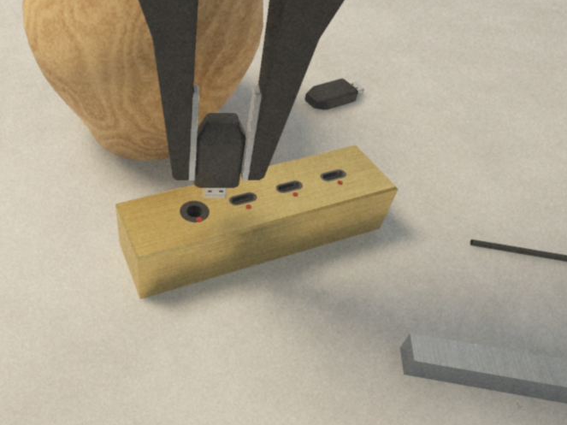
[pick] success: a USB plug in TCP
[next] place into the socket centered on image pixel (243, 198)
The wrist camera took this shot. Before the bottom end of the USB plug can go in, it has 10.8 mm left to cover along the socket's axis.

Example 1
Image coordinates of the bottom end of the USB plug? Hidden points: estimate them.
(214, 195)

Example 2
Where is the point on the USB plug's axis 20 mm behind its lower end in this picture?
(219, 149)

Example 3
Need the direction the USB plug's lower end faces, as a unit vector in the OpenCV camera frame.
[0.00, 0.69, 0.72]

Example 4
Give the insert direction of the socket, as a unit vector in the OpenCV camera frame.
[0.00, 0.69, 0.72]

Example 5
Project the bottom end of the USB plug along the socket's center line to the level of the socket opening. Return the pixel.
(212, 217)

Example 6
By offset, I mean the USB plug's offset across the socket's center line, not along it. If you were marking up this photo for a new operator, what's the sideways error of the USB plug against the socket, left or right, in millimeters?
Left, 9.9 mm

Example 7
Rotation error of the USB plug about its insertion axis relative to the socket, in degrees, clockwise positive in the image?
+19

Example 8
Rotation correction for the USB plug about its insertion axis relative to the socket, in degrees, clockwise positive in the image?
-19

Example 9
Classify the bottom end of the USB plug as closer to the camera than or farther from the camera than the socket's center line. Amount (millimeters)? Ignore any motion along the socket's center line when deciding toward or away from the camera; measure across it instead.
11.1 mm closer
